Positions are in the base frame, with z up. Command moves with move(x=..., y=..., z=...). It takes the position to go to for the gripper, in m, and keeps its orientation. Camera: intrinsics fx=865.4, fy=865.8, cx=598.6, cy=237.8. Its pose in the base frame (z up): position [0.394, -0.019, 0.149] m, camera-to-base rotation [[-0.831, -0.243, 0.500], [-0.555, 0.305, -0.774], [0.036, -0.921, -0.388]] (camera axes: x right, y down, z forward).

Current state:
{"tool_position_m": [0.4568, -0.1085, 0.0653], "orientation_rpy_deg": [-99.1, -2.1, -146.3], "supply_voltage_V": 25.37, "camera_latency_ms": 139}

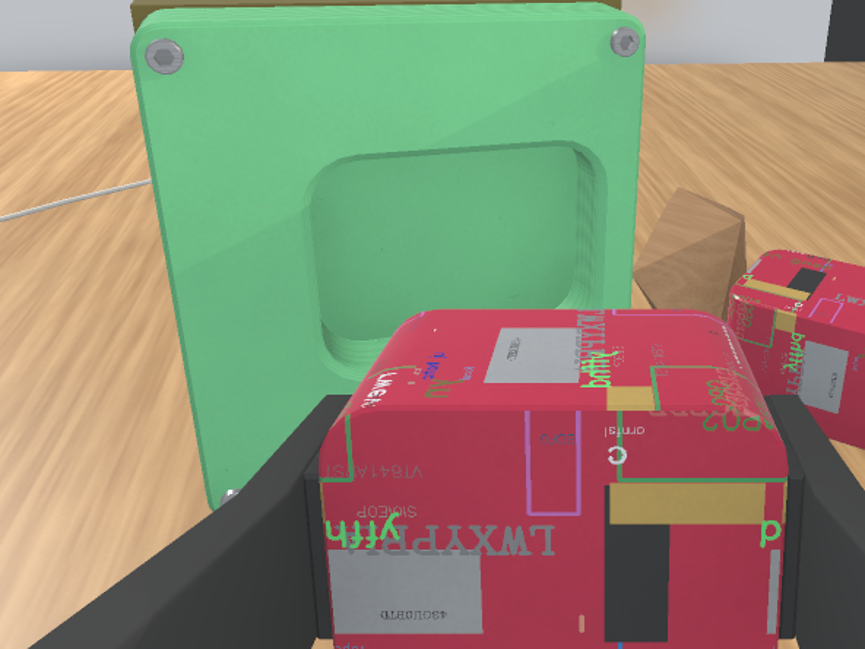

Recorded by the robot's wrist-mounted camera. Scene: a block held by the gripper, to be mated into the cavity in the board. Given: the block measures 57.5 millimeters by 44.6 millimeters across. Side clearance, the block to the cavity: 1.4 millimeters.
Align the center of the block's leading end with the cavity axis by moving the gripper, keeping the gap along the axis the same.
move(x=0.4597, y=-0.1044, z=0.0747)
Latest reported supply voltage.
25.37 V
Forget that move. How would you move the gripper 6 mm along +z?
move(x=0.4568, y=-0.1085, z=0.0713)
